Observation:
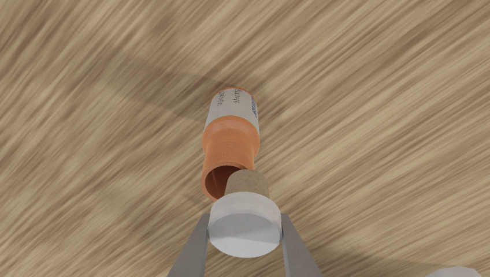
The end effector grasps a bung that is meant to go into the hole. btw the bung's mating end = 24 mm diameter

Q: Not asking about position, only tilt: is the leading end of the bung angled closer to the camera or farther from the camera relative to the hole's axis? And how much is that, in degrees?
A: 5 degrees closer
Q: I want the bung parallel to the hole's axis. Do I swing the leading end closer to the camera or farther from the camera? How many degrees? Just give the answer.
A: 5 degrees farther
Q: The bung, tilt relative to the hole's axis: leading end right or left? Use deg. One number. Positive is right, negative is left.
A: 3
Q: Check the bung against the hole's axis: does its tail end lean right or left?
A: Left
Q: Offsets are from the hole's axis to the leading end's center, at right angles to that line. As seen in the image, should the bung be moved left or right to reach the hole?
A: Left
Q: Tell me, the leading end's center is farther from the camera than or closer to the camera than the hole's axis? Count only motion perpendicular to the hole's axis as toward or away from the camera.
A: Closer
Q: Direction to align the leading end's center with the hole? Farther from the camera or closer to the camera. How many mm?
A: 2.3 mm farther
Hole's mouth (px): (227, 184)
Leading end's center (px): (247, 184)
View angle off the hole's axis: 39 degrees
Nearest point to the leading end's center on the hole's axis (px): (227, 187)
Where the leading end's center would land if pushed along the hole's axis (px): (247, 181)
